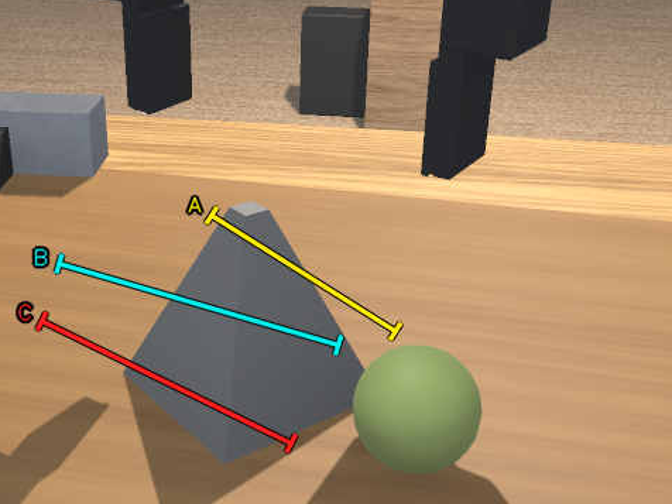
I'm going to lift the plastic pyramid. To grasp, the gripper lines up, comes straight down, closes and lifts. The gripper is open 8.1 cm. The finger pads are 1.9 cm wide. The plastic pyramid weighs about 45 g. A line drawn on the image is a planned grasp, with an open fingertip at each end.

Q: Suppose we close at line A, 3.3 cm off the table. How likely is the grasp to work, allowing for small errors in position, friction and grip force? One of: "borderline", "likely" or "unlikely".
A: likely
